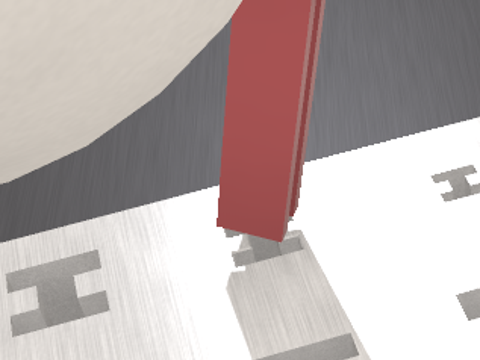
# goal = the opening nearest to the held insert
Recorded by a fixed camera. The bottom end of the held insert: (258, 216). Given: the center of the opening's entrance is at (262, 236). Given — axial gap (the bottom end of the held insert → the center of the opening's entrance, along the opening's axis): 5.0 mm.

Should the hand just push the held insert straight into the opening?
Not yet. Tilt the held insert's top 15° left and 3° closer to the camera, pivoting on its bottom. Turn it 28° counterclockwise, as seen from its top. Then push it straight in.
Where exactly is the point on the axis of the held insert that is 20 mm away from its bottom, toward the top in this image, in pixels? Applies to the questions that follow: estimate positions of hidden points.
(267, 123)
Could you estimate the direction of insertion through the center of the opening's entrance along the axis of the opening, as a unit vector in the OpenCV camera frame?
[0.09, 0.67, 0.74]
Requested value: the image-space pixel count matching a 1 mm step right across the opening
5.3
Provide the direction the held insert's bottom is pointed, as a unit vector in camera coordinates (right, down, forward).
[-0.16, 0.73, 0.66]
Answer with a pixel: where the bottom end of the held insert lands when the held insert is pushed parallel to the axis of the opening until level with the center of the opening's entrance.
(262, 236)
